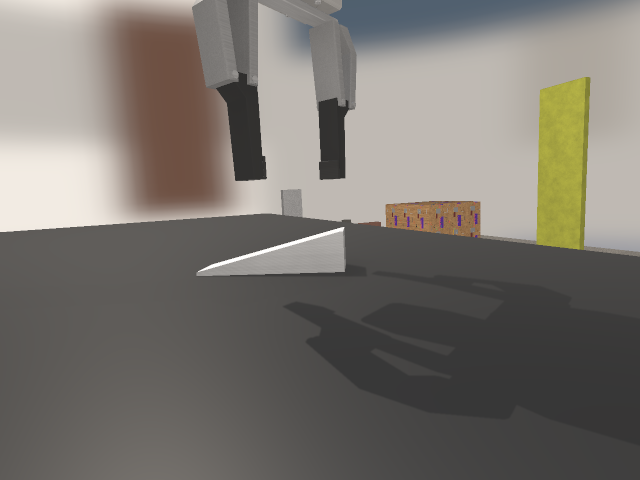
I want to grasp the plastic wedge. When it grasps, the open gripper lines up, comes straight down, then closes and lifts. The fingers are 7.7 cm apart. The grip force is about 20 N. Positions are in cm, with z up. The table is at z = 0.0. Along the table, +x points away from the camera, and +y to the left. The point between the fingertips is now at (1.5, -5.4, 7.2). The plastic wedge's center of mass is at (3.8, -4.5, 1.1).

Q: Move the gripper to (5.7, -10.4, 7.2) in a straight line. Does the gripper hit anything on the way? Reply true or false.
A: false
